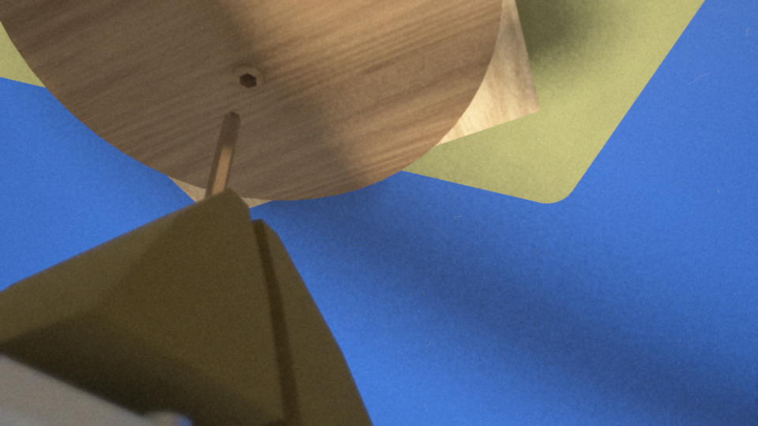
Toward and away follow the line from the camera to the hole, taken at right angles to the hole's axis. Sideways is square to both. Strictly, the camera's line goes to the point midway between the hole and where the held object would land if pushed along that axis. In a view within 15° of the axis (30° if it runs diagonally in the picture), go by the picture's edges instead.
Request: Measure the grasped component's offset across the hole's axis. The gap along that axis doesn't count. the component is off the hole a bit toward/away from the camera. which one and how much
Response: away, 7 mm
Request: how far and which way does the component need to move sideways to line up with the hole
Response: 1 mm right
